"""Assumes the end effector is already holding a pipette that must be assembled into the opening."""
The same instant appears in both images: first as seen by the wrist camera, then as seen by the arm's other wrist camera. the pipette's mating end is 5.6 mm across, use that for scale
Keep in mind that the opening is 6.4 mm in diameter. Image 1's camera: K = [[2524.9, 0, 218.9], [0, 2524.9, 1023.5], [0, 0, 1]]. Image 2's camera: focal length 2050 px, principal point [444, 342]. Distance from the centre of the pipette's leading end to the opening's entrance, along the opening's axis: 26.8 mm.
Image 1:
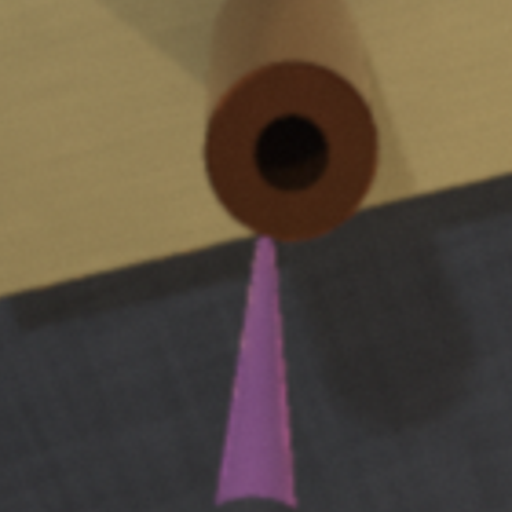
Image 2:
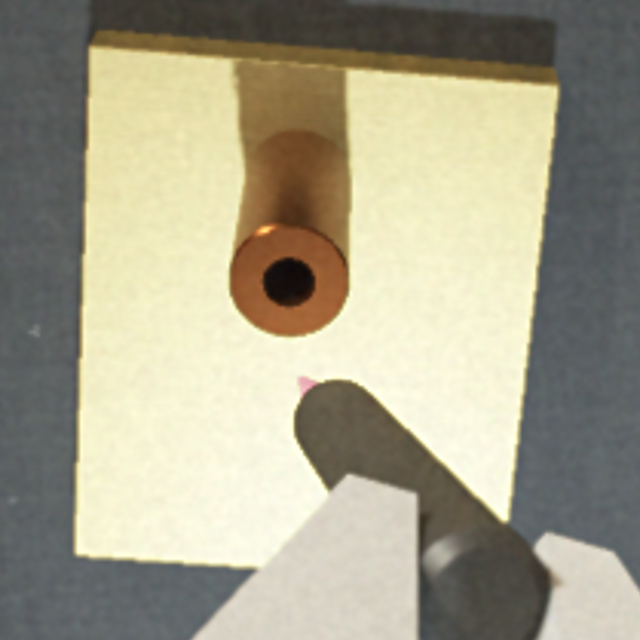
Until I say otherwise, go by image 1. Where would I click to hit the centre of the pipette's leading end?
[265, 243]
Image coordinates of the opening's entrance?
[291, 153]
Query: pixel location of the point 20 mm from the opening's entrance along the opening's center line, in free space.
[295, 220]
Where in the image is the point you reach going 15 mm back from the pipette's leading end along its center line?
[260, 367]
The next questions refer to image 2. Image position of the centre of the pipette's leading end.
[301, 379]
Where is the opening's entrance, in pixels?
[289, 282]
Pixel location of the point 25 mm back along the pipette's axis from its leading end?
[326, 410]
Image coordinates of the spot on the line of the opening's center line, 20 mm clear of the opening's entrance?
[283, 347]
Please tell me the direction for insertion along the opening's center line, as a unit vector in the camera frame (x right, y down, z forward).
[-0.04, -0.39, 0.92]
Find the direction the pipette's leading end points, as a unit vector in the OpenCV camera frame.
[-0.16, -0.10, 0.98]
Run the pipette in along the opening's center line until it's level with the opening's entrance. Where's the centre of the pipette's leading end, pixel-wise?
[307, 289]
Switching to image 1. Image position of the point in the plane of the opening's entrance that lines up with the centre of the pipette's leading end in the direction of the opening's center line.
[263, 151]
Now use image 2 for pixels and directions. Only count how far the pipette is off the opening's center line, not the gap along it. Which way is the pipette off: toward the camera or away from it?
Away from the camera, 0.7 mm.
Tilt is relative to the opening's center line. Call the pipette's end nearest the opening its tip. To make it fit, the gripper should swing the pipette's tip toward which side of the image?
Right
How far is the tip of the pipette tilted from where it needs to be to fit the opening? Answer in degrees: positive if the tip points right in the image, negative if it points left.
-6°
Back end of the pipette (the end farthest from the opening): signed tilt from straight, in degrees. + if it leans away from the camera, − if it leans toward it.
-17°
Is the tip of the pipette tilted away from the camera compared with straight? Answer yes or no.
yes
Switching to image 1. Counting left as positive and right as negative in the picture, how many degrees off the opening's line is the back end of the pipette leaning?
2°
